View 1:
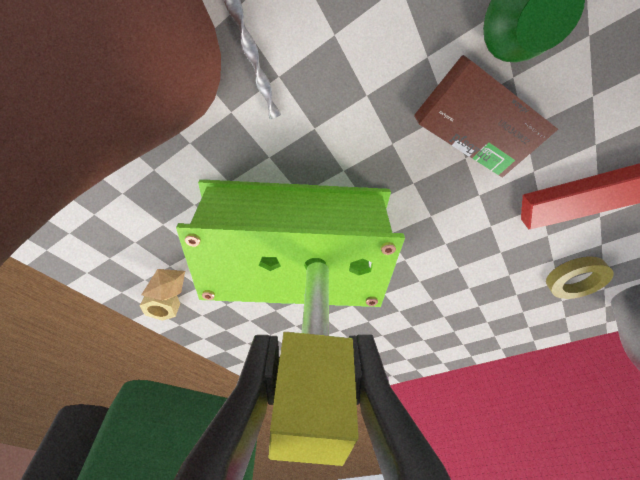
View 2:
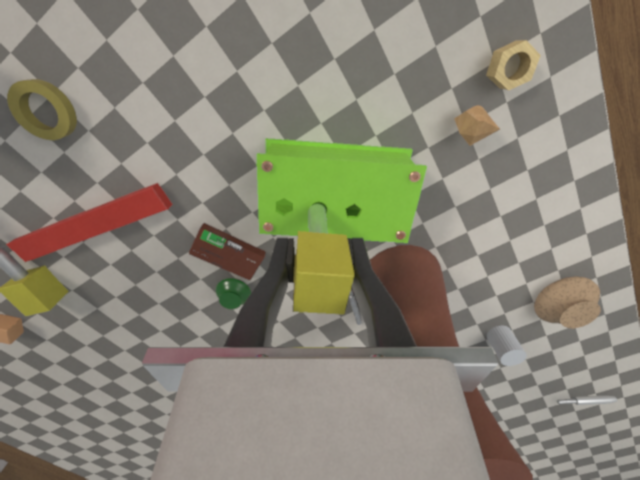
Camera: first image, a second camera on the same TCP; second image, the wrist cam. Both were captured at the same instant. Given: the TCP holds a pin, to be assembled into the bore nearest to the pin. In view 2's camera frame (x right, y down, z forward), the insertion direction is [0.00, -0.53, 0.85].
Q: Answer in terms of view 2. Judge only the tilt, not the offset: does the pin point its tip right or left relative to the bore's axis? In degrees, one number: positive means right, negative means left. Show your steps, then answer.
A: Tip at (317, 211)
50 mm back along its center line: (320, 271)
If it were straight, that would be at (316, 266)
The difference has a component of 4.7 px right
At about 2.4 px/mm, that's 4.7 / 2.4 = 2.0 mm
Its rear end leans asin(2.0 / 50) = 2° that way, so its tip points left
Answer: -2

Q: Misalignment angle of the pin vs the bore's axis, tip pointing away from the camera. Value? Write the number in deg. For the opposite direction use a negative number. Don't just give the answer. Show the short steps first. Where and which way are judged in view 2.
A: If it were straight, the pin would be seen about 27° from end-on
It's seen about 30° from end-on
Its rear end leans 30 - 27 = 3° away from the camera, so its tip points toward the camera
Answer: -3
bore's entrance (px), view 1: (315, 265)
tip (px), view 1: (317, 270)
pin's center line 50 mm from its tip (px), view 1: (312, 395)
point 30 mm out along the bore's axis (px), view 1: (315, 329)
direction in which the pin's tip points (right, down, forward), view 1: [0.04, -0.63, 0.77]
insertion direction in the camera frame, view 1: [0.01, -0.68, 0.74]
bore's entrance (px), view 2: (318, 209)
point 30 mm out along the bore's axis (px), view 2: (318, 237)
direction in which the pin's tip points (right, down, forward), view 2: [-0.04, -0.57, 0.82]
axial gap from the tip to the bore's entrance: 2.7 mm
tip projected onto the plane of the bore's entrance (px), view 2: (317, 209)
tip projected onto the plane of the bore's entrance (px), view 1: (317, 265)

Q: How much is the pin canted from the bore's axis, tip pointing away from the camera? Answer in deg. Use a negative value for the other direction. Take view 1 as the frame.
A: 3

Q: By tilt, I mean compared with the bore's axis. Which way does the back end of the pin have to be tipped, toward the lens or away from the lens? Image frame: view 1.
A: Away from the lens
